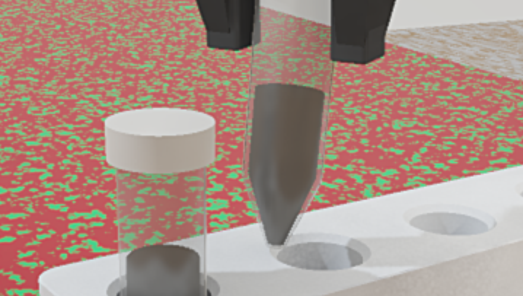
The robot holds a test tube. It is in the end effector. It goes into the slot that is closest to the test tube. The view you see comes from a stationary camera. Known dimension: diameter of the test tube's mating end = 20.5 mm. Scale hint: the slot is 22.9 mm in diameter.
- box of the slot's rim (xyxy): [277, 235, 363, 267]
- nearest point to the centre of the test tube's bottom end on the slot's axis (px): [320, 242]
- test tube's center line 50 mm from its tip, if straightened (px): [279, 53]
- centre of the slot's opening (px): [320, 250]
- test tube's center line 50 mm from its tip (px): [293, 53]
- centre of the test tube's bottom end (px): [275, 245]
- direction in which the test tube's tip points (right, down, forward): [-0.09, 0.95, 0.31]
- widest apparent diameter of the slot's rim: 87 px
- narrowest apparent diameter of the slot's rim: 32 px
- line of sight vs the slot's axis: 68°
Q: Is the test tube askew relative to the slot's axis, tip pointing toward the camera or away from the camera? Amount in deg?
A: toward, 2°
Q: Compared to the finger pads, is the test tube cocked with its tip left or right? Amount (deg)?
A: left, 3°
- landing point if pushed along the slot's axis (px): [275, 254]
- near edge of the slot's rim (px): [320, 267]
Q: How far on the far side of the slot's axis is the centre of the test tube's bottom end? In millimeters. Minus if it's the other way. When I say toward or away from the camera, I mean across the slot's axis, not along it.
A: -3.3
